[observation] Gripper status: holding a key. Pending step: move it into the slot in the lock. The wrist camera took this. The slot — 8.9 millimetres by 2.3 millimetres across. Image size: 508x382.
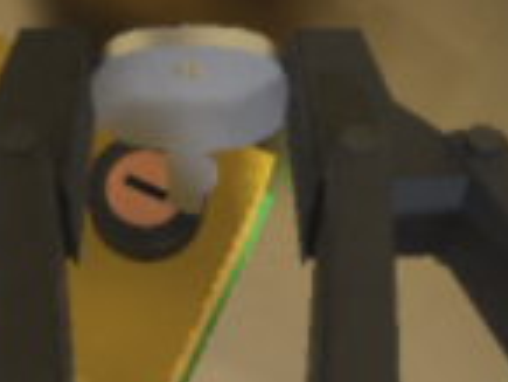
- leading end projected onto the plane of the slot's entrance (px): x=193, y=212
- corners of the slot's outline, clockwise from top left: x=127, y=172, x=170, y=192, x=164, y=203, x=121, y=183
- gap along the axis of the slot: 2.6 mm
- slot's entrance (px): x=146, y=187
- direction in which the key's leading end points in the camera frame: [0.02, 0.56, 0.83]
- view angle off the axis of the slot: 19°
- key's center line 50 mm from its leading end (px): x=188, y=43
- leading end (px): x=193, y=207
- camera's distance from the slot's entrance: 16.3 cm
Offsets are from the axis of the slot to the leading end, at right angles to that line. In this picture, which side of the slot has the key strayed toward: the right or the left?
It has strayed toward the right.
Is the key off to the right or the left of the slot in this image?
The right
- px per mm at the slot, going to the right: 5.4
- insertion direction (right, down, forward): [-0.03, 0.45, 0.89]
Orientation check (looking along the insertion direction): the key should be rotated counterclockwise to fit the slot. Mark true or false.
False
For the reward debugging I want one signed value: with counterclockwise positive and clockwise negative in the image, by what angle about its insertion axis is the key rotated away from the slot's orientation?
25°
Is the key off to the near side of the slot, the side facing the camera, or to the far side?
near
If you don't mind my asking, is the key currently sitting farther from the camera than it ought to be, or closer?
closer
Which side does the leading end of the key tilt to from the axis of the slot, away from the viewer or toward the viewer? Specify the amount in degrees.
toward, 7°
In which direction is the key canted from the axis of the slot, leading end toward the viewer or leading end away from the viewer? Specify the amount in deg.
toward, 7°
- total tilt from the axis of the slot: 8°
